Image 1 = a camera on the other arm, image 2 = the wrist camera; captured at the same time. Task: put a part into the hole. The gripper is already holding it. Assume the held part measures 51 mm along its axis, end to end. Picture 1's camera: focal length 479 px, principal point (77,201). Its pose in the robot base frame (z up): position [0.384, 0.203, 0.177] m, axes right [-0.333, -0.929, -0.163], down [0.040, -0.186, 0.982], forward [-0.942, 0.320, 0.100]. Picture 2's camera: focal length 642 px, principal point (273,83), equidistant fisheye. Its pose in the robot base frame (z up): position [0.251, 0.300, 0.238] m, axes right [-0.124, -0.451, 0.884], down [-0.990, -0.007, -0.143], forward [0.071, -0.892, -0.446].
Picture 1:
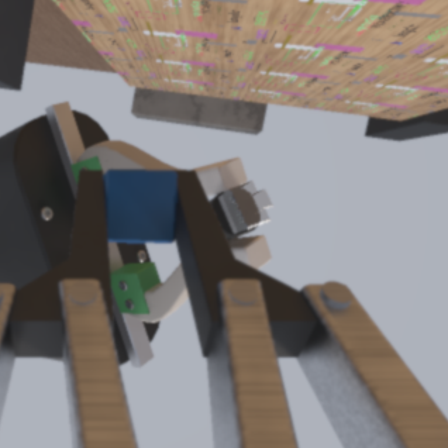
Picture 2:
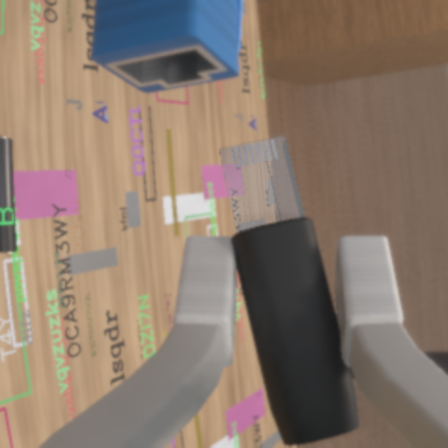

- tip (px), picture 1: (250,204)
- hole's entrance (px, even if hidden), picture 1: (131,203)
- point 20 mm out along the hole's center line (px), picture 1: (126,201)
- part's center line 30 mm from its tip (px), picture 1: (225,217)
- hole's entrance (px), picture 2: (166,67)
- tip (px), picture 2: (251,146)
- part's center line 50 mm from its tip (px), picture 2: (319,427)
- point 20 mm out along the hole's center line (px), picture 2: (166,214)
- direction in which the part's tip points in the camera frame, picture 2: [-0.23, -0.91, 0.36]
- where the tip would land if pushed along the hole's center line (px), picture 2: (250,130)
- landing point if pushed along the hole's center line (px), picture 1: (253,204)

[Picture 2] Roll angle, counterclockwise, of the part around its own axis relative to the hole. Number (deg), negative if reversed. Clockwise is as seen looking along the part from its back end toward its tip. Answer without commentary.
-22

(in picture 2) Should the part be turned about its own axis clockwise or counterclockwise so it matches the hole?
counterclockwise

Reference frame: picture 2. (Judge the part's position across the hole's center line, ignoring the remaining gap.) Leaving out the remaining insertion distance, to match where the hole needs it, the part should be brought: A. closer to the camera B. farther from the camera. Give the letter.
A

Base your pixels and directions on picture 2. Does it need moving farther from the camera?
No.

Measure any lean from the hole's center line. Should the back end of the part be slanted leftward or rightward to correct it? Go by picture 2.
It should be slanted leftward.

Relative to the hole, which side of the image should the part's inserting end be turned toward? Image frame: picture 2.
Right

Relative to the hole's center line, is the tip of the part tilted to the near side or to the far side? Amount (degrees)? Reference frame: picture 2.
far side, 1°
